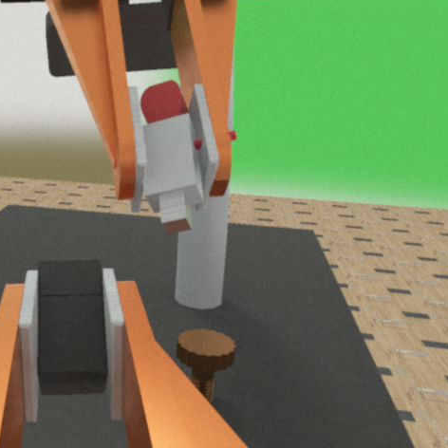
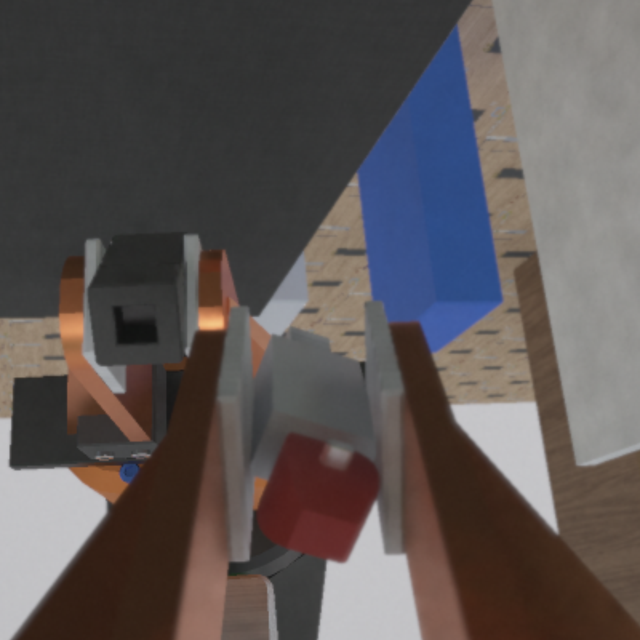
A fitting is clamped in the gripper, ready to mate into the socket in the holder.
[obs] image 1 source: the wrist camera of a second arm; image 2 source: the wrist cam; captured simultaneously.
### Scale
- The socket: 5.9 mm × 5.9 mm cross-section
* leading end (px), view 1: (177, 226)
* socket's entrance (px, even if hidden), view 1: (70, 273)
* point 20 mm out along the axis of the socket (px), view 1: (68, 196)
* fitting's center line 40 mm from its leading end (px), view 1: (163, 92)
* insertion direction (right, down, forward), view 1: [0.02, 0.86, -0.52]
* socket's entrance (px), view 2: (135, 325)
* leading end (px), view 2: (302, 348)
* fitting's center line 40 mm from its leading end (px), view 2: (321, 530)
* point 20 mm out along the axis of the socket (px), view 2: (114, 387)
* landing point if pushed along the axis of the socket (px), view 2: (300, 316)
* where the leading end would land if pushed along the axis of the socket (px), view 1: (183, 271)
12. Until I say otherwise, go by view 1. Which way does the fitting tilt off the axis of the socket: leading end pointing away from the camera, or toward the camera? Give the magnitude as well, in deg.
away, 1.6°
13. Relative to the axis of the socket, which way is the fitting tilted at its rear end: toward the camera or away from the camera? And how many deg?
toward, 1.6°
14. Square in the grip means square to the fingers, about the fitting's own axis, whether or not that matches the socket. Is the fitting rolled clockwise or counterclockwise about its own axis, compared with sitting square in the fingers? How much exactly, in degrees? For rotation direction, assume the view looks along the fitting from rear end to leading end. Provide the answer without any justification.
clockwise, 22.8°
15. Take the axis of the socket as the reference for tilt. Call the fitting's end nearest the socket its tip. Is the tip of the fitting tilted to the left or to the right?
The tip is tilted to the left.
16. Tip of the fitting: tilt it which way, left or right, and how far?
1.5° to the right
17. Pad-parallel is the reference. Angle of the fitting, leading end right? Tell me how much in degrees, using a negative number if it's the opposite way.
-2.0
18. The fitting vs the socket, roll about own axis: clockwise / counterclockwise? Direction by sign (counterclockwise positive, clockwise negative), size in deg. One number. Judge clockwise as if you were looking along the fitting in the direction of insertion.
-22.8
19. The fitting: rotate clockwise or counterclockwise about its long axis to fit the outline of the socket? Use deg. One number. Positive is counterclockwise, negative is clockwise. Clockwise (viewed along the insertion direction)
22.8
